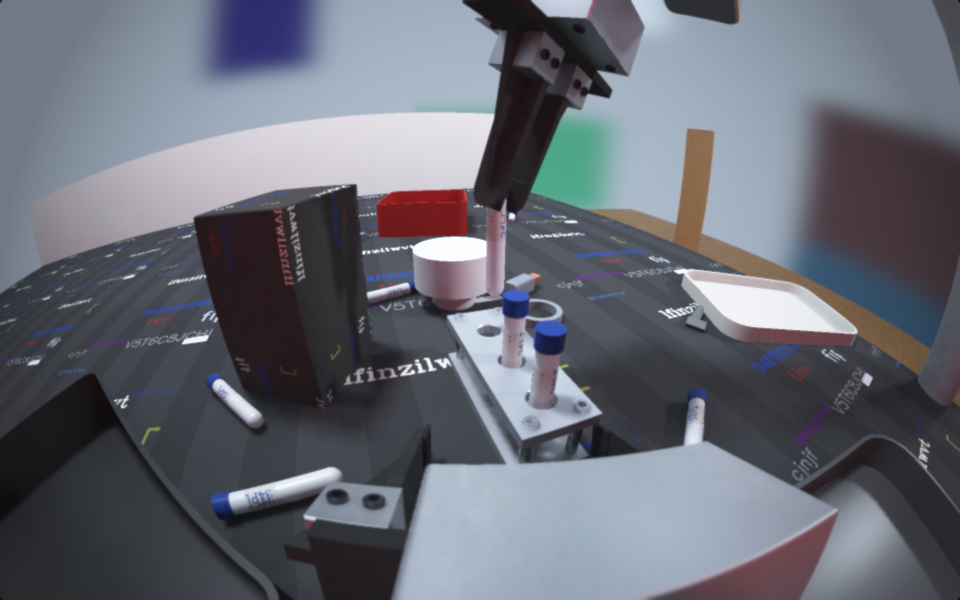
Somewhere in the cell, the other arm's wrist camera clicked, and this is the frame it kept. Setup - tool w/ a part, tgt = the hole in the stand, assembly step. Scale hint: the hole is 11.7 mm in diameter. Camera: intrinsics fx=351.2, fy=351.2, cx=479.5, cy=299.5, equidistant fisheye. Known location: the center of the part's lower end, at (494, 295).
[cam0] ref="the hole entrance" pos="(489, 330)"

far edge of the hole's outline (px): (489, 324)
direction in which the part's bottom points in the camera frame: [-0.01, 0.94, 0.34]
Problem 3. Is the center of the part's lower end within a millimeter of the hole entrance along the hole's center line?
no
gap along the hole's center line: 17 mm
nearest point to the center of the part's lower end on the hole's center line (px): (490, 299)
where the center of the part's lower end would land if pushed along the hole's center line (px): (493, 325)
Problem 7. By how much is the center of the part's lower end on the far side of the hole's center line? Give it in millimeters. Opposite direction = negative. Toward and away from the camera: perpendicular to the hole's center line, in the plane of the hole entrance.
+5
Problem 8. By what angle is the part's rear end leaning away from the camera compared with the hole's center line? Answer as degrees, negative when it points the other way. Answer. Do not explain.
+5.6
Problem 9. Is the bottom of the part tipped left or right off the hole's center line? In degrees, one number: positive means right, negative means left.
+0.4
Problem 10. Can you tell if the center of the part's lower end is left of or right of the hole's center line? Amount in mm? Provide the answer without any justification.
right, 2 mm
